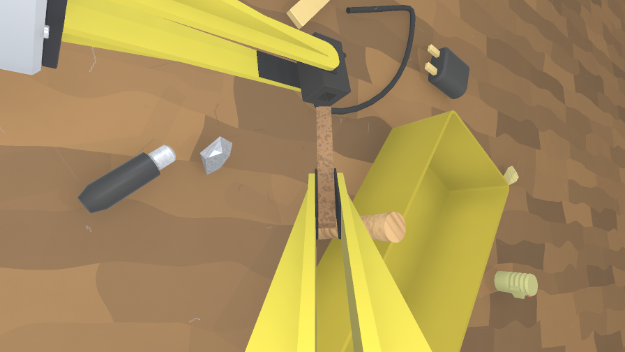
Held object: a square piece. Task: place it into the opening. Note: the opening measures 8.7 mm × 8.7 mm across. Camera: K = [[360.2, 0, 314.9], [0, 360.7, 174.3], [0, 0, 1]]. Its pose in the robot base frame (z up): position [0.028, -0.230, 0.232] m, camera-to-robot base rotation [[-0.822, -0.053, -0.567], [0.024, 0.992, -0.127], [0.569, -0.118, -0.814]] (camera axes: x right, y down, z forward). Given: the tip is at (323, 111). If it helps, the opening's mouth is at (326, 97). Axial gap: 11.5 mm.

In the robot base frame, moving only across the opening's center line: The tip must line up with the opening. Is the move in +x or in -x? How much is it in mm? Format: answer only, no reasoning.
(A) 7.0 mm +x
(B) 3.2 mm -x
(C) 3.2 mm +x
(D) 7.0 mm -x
D
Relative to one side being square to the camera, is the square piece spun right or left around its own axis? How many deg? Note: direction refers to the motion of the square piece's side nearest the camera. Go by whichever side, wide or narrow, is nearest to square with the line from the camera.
Hard to tell from this view: probably between 11° left and 21° right. A closer look or another angle would help.
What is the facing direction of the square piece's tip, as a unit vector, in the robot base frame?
[-0.18, -0.95, -0.25]
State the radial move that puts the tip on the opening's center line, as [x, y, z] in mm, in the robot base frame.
[-7.0, 0.5, -3.2]
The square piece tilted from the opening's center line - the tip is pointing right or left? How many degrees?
right, 7°
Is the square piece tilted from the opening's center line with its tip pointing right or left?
right
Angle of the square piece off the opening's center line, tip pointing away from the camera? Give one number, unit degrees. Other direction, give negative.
10
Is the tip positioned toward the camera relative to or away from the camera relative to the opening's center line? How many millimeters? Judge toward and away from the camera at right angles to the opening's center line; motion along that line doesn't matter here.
toward, 7.0 mm
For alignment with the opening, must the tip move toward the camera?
no
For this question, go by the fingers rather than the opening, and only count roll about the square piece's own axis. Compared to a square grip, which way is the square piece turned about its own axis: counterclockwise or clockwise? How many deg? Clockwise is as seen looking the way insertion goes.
Unclear from this view: probably between 23° clockwise and 8° counterclockwise. A closer look or another angle would help.
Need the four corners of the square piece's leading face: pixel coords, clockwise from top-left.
(315, 106), (331, 106), (330, 115), (316, 115)
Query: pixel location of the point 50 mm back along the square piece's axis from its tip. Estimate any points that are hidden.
(326, 195)
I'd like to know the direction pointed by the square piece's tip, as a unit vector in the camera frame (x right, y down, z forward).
[-0.02, -0.91, 0.42]
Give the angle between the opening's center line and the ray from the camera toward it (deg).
63°
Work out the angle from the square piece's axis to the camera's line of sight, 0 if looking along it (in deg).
55°
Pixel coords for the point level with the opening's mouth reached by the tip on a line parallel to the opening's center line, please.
(320, 92)
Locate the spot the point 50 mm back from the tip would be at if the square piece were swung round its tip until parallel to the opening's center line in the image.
(338, 199)
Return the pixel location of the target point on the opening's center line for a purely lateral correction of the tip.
(330, 115)
